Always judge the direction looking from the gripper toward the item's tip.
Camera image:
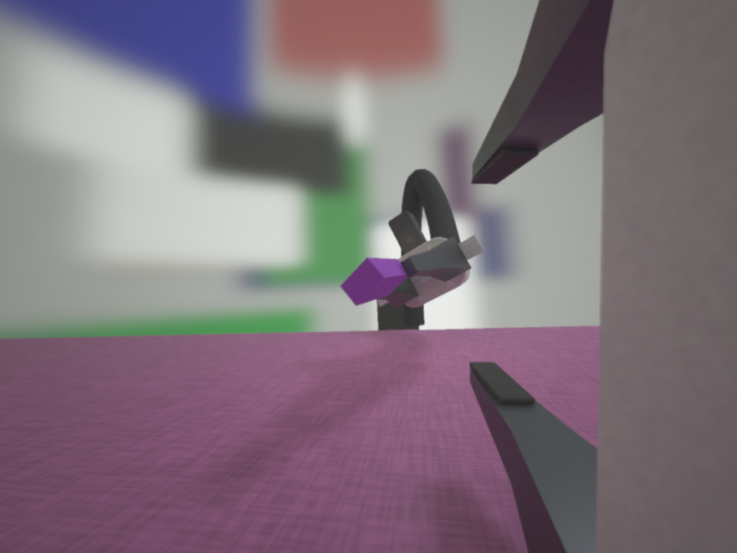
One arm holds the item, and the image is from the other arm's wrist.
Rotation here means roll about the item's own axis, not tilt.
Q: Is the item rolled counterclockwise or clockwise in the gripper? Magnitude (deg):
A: clockwise, 14 degrees
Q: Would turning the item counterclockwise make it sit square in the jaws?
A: yes
